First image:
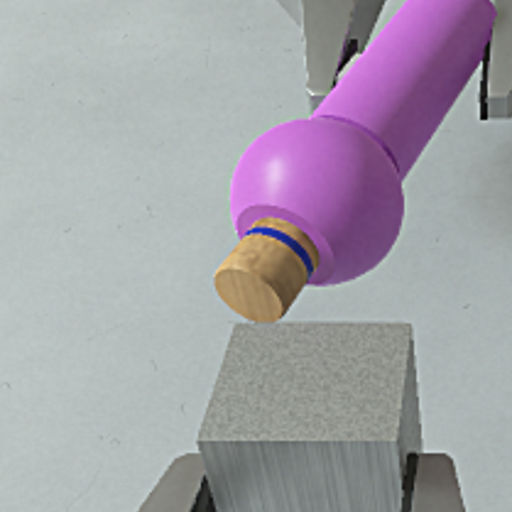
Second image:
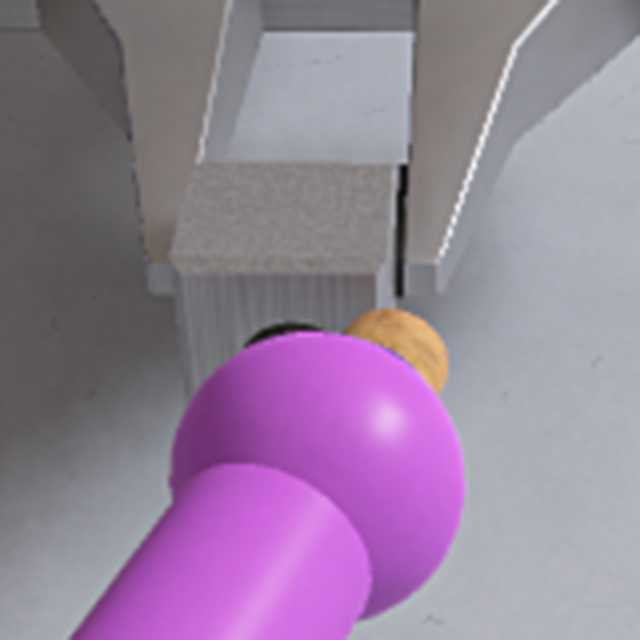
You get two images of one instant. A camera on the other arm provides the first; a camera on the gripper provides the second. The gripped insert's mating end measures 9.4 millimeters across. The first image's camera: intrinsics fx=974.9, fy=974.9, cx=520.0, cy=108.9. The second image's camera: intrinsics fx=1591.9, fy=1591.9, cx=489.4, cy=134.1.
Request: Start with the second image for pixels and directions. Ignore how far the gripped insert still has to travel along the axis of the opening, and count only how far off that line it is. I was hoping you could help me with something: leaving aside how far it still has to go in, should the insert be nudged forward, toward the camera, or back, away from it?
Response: back

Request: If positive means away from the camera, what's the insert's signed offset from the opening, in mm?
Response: -8.1 mm

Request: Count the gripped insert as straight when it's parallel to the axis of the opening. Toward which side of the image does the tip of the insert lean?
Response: Right

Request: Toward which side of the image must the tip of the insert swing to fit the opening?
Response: Left

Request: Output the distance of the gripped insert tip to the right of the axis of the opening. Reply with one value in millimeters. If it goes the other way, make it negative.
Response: 8.8

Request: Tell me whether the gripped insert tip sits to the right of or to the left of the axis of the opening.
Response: Right

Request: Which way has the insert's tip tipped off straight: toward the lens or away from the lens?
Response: Away from the lens, by 2°.
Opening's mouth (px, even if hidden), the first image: (328, 386)
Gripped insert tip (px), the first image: (248, 296)
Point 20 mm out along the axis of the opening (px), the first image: (353, 264)
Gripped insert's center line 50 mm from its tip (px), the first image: (422, 60)
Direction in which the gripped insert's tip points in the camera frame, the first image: [-0.33, 0.58, -0.74]
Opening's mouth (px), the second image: (294, 365)
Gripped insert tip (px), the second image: (397, 353)
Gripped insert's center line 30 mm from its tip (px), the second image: (238, 600)
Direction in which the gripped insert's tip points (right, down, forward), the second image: [0.31, -0.44, 0.84]
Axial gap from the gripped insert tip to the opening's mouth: 7.0 mm
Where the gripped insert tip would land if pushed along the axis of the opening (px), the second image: (400, 302)
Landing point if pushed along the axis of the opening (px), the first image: (233, 342)

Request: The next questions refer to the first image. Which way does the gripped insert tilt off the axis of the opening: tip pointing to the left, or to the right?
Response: Left

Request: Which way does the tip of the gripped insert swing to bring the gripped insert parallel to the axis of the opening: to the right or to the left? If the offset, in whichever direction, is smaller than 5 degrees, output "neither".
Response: Right
